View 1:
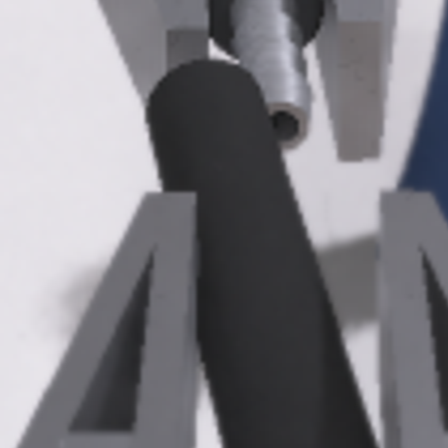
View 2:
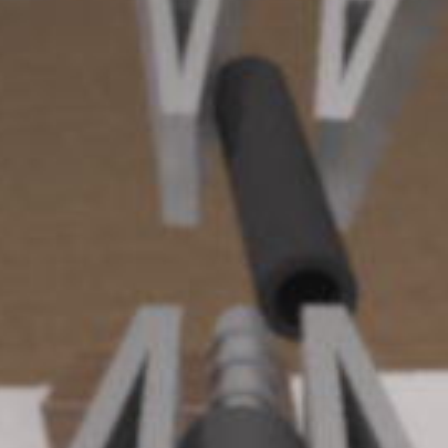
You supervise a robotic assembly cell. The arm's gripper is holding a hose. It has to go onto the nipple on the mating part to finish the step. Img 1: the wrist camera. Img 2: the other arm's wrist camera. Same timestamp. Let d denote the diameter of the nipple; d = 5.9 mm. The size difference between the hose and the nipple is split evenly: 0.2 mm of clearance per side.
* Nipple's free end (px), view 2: (242, 328)
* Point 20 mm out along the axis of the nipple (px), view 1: (302, 277)
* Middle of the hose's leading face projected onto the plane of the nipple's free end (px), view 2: (309, 304)
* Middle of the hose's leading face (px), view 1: (204, 108)
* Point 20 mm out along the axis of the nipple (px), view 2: (242, 221)
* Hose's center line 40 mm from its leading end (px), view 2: (257, 123)
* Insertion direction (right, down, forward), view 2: [0.00, 0.34, -0.94]
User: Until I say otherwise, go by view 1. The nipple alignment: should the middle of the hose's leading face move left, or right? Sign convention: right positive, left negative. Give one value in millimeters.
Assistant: 6
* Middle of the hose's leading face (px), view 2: (308, 299)
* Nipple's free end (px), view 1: (280, 127)
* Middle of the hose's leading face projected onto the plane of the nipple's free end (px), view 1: (203, 102)
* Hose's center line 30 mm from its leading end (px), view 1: (273, 355)
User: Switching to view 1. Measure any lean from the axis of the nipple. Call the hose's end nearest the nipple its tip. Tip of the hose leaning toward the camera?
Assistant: Yes
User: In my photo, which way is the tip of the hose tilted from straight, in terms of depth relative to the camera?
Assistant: Toward the camera
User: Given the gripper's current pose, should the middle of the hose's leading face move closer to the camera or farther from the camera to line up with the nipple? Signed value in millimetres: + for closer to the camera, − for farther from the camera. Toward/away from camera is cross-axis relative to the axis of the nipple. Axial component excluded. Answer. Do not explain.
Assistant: -3
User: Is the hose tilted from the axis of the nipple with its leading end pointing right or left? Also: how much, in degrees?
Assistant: Left, 5.9°
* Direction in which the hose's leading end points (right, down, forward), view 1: [-0.17, -0.39, 0.90]
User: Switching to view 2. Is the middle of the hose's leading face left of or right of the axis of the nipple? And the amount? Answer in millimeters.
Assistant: Right, 6 mm
